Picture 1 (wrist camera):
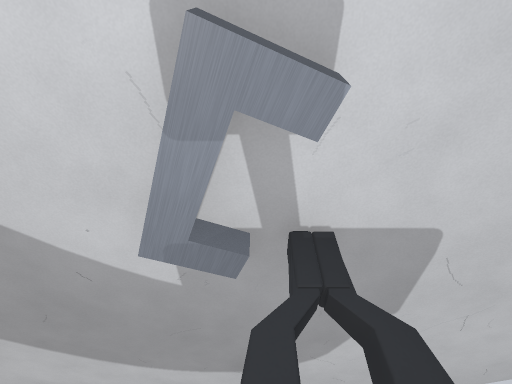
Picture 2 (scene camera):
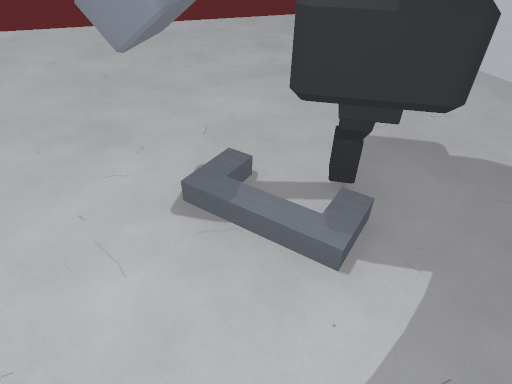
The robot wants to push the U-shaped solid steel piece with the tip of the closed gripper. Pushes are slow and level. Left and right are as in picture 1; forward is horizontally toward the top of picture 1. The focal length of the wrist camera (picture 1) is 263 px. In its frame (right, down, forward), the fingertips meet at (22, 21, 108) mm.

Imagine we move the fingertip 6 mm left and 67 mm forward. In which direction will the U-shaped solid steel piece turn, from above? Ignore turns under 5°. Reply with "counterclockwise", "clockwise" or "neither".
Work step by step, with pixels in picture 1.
The push goes from (309, 242) to (319, 63).
In picture 1, it goes mostly up.
The center of mass is at (207, 175).
The push's line passes right of the center of mass.
Pushing up, right of the center of mass, turns it counterclockwise.
Answer: counterclockwise

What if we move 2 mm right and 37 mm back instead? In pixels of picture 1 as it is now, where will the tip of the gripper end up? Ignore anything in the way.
(305, 293)

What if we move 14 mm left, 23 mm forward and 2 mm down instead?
(278, 194)
